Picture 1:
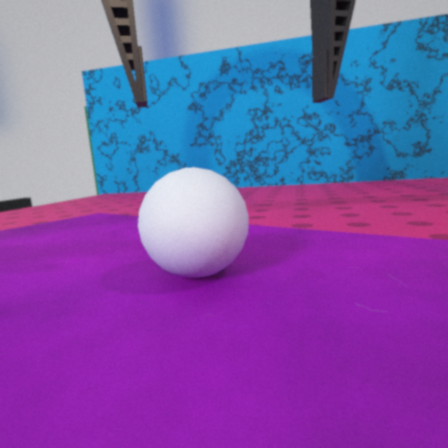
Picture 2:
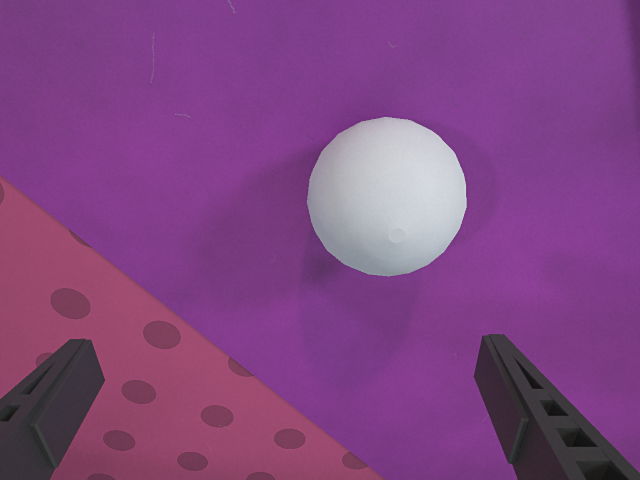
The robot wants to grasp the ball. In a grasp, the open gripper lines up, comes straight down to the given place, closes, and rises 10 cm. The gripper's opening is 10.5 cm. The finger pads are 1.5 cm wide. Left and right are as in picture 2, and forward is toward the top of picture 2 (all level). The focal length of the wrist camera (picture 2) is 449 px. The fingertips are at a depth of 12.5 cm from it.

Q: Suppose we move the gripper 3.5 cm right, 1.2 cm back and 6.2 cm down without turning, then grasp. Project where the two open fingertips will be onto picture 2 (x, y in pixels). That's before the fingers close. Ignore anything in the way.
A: (256, 272) and (511, 269)

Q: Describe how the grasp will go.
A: It slips out as the fingers close.

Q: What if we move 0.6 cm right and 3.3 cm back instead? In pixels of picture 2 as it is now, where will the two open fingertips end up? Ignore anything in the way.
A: (143, 437) and (477, 434)

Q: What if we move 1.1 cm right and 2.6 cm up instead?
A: (101, 441) and (562, 437)

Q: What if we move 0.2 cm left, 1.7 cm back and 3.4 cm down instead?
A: (145, 326) and (435, 322)
